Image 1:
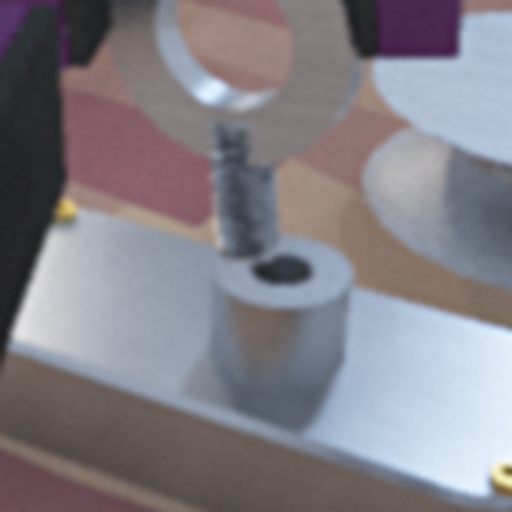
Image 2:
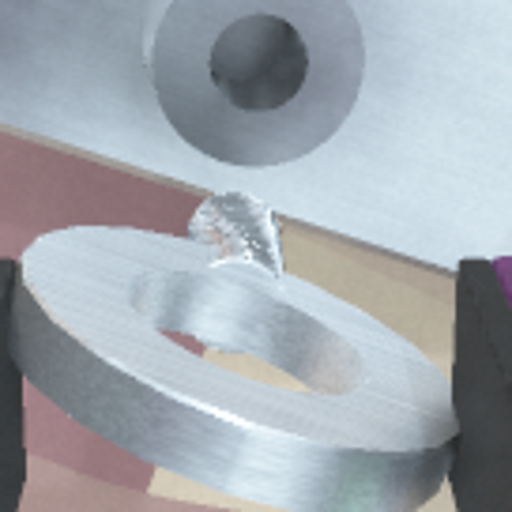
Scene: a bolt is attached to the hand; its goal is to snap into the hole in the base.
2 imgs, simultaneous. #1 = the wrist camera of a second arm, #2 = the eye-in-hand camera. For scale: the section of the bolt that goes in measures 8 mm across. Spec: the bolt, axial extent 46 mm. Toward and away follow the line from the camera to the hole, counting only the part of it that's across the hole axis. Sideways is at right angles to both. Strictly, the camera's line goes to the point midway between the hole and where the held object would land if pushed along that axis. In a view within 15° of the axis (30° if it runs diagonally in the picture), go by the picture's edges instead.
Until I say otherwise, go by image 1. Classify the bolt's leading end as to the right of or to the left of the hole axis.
left
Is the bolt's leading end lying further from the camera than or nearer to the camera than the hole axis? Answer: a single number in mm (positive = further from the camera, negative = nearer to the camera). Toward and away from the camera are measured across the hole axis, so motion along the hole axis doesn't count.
-12
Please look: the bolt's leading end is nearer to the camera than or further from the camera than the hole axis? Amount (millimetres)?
nearer, 12 mm
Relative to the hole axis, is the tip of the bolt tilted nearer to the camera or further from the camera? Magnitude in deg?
nearer, 1 deg
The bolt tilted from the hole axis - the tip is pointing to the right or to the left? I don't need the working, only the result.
right
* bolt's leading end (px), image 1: [249, 250]
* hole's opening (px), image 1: [281, 269]
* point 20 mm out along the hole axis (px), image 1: [289, 135]
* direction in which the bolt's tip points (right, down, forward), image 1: [0.06, 0.93, 0.36]
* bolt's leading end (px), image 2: [233, 233]
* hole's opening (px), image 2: [259, 63]
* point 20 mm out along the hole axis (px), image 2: [293, 116]
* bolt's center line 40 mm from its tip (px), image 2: [237, 421]
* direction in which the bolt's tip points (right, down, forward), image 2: [-0.01, -0.34, 0.94]
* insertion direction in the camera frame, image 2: [-0.12, -0.34, 0.93]
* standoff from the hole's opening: 10 mm
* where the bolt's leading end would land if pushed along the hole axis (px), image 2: [221, 201]
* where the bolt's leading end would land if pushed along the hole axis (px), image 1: [246, 317]
